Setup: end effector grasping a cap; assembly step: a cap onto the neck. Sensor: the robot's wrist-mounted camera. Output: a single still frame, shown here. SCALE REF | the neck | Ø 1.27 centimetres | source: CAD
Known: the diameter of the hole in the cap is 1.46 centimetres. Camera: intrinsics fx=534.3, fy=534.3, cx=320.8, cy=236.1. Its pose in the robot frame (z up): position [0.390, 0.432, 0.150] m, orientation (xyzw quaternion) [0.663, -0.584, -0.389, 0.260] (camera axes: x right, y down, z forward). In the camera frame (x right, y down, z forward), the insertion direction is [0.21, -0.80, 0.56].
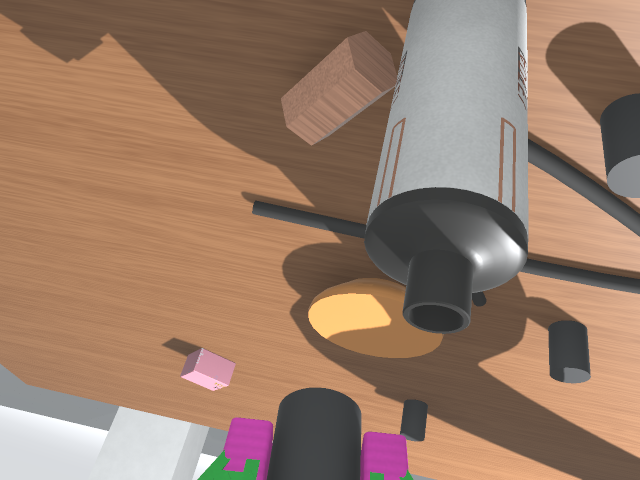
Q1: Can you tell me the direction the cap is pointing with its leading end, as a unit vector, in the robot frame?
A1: [-0.31, 0.12, -0.94]

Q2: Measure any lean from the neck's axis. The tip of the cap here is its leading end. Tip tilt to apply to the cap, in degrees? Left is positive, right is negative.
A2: -7.3°

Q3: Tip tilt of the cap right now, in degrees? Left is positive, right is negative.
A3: +7.3°

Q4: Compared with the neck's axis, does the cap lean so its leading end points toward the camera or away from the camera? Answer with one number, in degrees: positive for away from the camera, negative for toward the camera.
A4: 17.8

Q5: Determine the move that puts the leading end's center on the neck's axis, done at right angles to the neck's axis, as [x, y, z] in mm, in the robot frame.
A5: [32.4, -19.2, 0.0]

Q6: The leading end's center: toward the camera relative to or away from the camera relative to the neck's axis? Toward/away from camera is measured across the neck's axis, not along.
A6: Away

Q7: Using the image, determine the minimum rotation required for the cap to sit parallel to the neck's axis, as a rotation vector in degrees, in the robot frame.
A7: [-7, -18, 0]

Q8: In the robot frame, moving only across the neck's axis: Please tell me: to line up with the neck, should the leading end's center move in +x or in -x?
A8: +x

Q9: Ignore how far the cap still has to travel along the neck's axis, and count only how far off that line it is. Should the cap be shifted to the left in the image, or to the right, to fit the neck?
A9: It should be shifted to the right.

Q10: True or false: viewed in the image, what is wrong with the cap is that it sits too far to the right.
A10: False
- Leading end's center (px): (319, 412)
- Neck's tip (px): (435, 318)
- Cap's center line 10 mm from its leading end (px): (316, 453)
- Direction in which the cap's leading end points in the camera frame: [0.08, -0.60, 0.80]
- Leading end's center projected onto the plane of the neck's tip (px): (330, 362)
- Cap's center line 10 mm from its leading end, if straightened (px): (310, 457)
